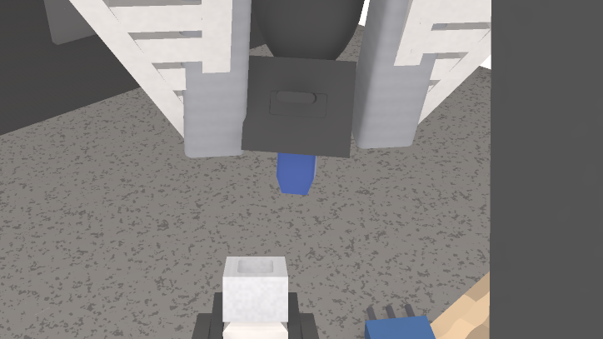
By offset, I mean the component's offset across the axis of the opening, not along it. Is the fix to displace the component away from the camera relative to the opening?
Yes
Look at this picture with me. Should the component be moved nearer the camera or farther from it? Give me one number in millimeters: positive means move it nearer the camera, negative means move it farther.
-11 mm
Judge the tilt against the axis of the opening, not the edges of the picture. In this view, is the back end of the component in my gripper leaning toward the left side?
No
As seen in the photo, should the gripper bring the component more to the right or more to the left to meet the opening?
It should bring it more to the left.
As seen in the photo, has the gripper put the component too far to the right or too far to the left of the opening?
It has put it too far to the right.
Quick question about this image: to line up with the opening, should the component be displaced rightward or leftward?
It should be displaced leftward.
